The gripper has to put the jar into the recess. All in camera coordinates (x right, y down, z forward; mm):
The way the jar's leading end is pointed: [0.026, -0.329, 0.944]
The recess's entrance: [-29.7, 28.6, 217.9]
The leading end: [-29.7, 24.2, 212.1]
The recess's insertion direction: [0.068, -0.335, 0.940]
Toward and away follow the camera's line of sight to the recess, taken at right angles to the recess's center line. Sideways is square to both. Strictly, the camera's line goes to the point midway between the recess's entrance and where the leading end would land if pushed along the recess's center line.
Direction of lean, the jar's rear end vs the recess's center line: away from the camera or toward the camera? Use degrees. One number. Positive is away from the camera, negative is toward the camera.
-1
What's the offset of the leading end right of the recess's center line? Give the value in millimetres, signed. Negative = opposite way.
-2.2
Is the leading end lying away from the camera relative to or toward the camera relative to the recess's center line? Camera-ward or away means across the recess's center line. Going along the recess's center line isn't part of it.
toward
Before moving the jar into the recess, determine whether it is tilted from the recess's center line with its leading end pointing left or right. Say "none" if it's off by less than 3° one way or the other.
none
